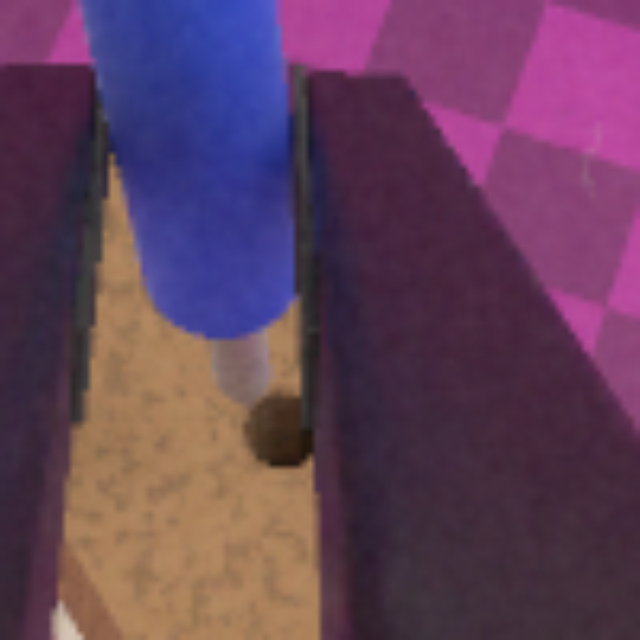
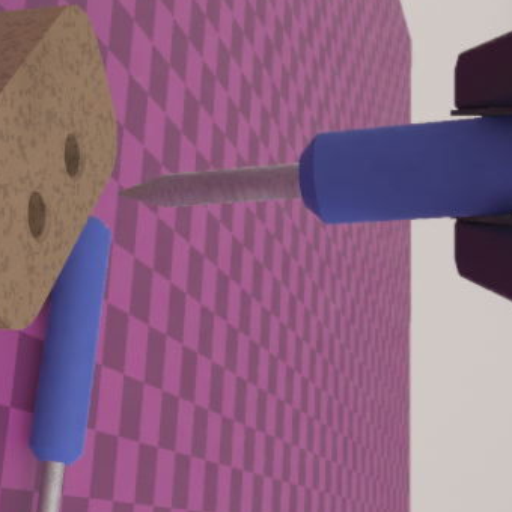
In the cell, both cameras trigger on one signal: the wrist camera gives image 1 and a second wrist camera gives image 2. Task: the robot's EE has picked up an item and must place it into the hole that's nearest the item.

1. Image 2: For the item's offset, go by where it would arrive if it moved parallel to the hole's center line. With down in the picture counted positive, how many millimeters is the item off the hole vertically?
-2.3 mm

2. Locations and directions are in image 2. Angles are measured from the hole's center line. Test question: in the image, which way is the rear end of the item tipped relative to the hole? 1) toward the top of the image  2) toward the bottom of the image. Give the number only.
1

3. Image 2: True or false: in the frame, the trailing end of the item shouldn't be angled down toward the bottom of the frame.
False

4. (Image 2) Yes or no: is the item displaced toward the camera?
Yes

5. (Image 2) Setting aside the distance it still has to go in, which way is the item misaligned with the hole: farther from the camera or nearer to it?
Nearer

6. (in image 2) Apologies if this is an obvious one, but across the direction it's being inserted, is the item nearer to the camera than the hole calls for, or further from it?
nearer
